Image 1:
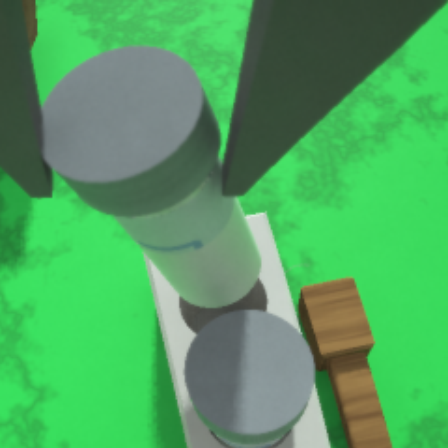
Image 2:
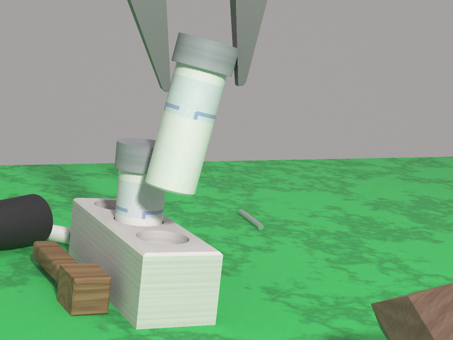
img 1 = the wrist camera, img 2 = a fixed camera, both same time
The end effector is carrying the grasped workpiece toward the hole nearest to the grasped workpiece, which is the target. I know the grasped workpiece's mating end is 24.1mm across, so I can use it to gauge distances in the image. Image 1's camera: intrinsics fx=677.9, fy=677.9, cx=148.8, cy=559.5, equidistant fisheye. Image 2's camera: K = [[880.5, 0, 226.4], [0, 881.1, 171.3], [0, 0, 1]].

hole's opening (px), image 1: (223, 301)
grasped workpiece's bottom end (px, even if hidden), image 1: (215, 265)
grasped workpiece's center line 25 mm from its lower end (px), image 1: (189, 224)
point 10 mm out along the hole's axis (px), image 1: (221, 288)
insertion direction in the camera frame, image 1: [0.15, 0.00, 0.99]
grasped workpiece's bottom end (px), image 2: (169, 189)
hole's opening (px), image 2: (162, 237)
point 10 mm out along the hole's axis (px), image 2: (164, 216)
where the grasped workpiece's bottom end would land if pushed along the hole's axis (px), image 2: (164, 237)
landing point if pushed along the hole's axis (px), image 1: (219, 299)
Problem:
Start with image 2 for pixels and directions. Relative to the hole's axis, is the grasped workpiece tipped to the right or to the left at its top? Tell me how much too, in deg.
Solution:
9.2° right
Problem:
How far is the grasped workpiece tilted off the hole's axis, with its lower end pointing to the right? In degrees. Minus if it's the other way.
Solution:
-9.2
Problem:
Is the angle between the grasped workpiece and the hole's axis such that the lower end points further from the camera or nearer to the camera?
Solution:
nearer
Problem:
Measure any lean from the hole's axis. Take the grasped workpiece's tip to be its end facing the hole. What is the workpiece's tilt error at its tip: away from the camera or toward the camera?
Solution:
The tip is off by 3.2° toward the camera.
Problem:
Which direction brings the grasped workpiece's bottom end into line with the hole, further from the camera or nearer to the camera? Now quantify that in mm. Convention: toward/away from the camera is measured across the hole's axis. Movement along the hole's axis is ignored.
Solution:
0.4 mm further
